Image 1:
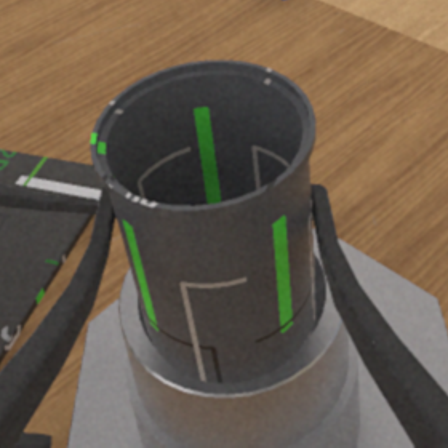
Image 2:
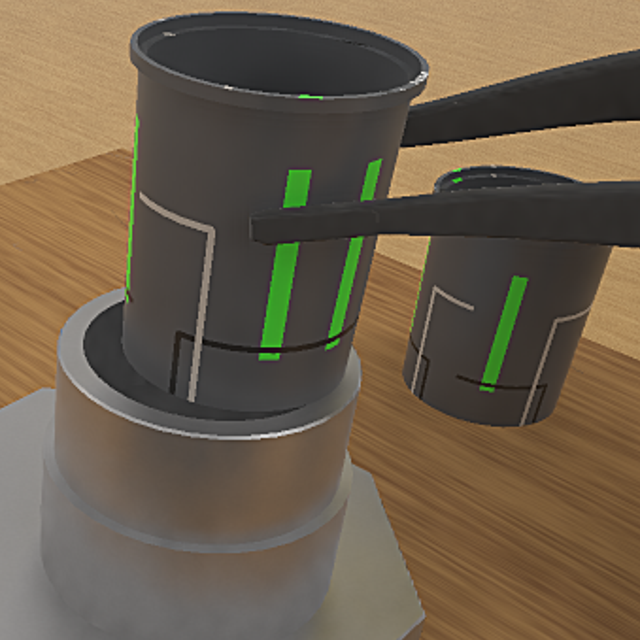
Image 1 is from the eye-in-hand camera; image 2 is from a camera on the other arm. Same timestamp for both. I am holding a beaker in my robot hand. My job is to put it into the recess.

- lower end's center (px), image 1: [230, 302]
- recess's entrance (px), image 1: [231, 288]
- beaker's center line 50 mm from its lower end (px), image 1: [202, 129]
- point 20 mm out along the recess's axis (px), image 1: [221, 224]
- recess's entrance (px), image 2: [208, 348]
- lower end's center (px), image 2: [233, 348]
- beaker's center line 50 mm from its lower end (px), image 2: [276, 55]
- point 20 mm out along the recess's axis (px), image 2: [221, 242]
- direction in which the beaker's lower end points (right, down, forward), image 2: [-0.05, 0.84, 0.53]
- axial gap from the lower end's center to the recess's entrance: 0.4 mm
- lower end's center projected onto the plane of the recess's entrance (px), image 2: [233, 350]
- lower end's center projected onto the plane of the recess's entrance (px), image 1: [230, 304]
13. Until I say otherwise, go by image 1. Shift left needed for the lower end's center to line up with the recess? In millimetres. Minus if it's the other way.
-0.7
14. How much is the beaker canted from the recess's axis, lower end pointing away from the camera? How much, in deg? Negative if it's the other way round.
1
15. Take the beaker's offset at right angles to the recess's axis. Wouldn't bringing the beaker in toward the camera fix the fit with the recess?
No
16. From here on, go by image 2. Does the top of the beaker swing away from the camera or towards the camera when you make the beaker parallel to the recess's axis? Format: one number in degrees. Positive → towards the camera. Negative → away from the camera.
0
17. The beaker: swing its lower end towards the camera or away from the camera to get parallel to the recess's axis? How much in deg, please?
0°
